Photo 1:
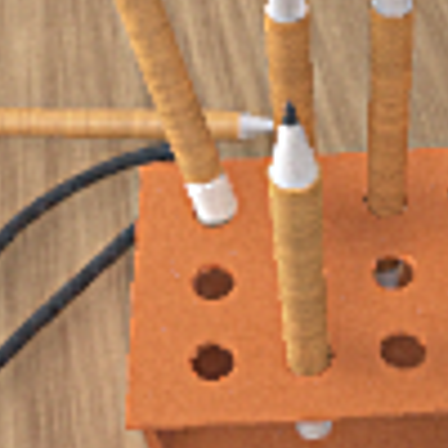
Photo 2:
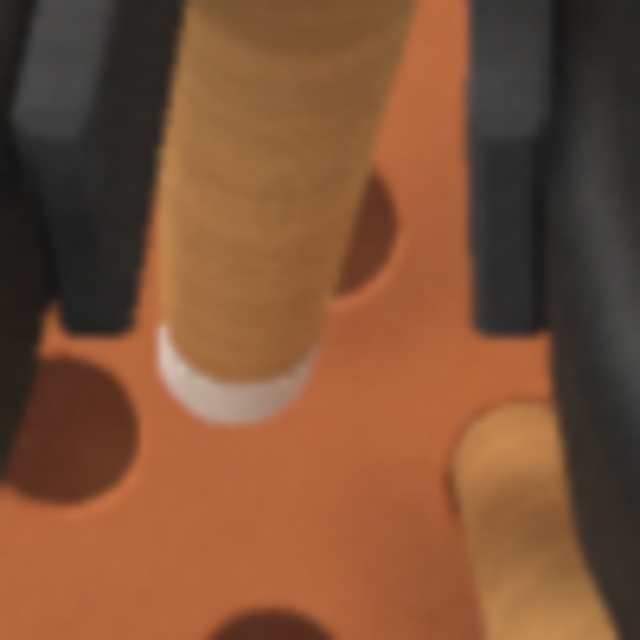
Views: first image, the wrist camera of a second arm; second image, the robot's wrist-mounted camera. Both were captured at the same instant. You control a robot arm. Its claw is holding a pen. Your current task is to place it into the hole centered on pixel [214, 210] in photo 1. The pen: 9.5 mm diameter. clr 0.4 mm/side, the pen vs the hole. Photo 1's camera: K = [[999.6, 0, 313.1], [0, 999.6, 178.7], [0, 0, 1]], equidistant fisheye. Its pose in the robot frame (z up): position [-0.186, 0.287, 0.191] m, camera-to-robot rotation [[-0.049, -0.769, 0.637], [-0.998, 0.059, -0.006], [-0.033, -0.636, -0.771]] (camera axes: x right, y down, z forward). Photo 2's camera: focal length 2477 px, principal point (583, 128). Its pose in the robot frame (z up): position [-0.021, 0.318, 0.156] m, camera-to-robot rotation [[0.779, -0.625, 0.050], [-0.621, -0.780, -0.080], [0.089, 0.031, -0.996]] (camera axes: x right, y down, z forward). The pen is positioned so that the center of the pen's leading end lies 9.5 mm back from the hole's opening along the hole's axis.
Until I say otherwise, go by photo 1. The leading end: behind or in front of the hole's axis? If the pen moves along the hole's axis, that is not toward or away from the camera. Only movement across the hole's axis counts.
in front
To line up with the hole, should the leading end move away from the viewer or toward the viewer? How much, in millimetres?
away, 8.7 mm
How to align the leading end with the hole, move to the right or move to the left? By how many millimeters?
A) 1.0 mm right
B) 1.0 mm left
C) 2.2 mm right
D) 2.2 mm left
B
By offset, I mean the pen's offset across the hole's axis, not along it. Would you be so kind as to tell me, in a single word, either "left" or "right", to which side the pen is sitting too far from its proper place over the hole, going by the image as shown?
right
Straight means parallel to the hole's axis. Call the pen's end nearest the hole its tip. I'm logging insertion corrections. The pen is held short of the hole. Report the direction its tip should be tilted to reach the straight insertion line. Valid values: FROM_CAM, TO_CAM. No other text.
FROM_CAM
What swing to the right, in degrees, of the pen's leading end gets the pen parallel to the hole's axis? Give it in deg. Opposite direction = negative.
-9
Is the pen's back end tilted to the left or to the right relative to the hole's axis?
left
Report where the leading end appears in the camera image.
(219, 213)
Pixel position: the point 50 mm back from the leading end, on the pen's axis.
(150, 33)
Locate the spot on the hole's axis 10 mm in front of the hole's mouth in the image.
(210, 185)
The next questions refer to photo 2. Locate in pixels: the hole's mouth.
(321, 226)
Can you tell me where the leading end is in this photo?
(236, 351)
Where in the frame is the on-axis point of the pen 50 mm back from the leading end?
(273, 103)
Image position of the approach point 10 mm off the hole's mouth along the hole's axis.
(319, 238)
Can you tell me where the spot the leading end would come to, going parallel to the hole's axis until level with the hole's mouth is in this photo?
(243, 333)
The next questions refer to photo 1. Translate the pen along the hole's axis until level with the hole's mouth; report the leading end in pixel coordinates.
(223, 236)
